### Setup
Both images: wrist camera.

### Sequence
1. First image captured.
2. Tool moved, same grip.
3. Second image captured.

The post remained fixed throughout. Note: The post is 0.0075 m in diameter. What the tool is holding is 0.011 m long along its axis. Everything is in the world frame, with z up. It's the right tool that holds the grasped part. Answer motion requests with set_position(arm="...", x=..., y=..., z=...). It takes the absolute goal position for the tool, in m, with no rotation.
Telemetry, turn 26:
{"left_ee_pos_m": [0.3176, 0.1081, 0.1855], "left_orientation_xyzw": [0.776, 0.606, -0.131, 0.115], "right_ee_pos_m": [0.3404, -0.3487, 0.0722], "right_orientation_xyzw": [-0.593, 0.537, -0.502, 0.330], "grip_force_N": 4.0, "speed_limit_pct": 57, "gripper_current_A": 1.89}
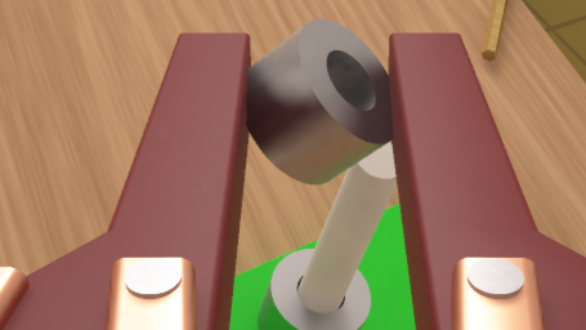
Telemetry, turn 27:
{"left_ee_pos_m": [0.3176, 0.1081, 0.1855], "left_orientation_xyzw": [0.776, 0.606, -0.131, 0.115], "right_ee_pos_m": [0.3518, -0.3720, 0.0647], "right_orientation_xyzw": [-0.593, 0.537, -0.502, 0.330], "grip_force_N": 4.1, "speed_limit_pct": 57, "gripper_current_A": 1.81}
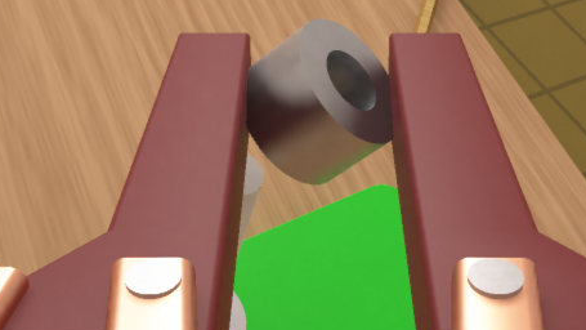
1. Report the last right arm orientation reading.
[-0.593, 0.537, -0.502, 0.330]
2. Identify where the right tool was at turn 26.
[0.3404, -0.3487, 0.0722]
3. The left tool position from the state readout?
[0.3176, 0.1081, 0.1855]
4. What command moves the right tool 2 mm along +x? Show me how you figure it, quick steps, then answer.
Now at [0.3518, -0.3720, 0.0647]
Move by [0.0020, 0.0000, 0.0000]
x: 0.3518 + 0.0020 = 0.3538
y: -0.3720 + 0.0000 = -0.3720
z: 0.0647 + 0.0000 = 0.0647
So: set_position(arm="right", x=0.3538, y=-0.3720, z=0.0647)
